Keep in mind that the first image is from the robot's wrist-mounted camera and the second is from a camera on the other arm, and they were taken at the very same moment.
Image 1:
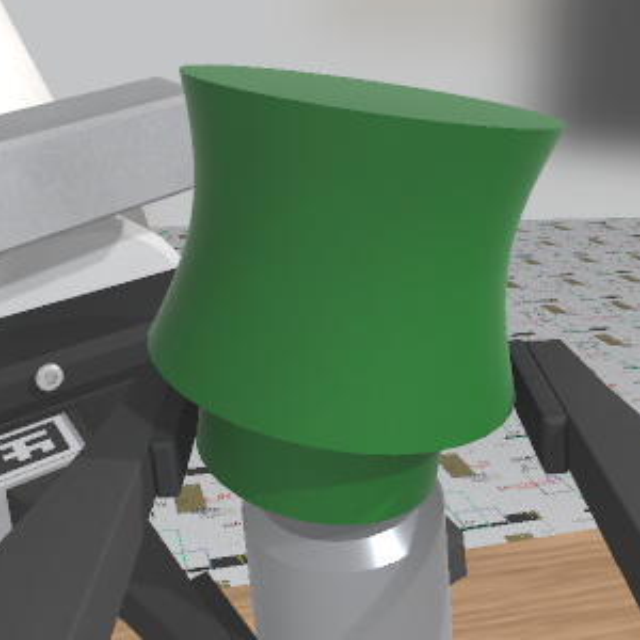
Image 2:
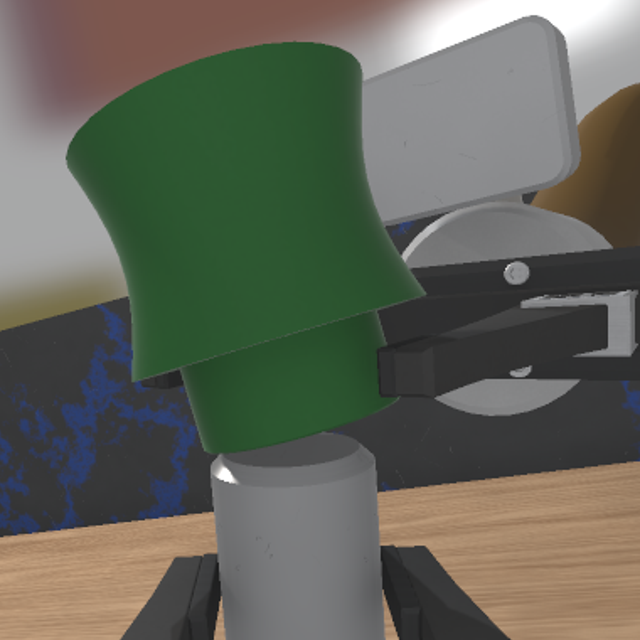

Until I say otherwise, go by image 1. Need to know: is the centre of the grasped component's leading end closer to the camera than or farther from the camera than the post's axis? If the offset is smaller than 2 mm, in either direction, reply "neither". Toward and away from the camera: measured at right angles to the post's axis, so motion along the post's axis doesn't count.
neither
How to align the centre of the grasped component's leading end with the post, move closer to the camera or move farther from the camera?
Closer
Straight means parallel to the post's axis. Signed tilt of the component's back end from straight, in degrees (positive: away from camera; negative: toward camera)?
+2°
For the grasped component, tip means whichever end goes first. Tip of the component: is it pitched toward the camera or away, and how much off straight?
Toward, 2°
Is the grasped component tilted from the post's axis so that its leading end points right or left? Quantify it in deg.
Left, 13 deg
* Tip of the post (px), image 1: (340, 481)
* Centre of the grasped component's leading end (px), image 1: (315, 447)
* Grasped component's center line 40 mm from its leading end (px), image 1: (366, 110)
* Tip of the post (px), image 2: (290, 447)
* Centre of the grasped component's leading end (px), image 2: (301, 422)
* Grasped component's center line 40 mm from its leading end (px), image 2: (219, 145)
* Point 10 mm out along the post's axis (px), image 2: (285, 379)
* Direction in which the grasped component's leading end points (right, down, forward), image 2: [0.28, 0.96, 0.02]
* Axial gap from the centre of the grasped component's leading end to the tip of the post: 4.1 mm
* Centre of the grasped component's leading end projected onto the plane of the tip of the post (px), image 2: (303, 450)
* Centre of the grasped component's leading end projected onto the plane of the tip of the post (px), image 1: (318, 478)
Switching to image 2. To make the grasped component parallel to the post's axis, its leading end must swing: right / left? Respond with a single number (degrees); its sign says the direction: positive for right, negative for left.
-12
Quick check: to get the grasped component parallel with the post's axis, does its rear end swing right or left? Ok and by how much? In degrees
Right, 12 deg
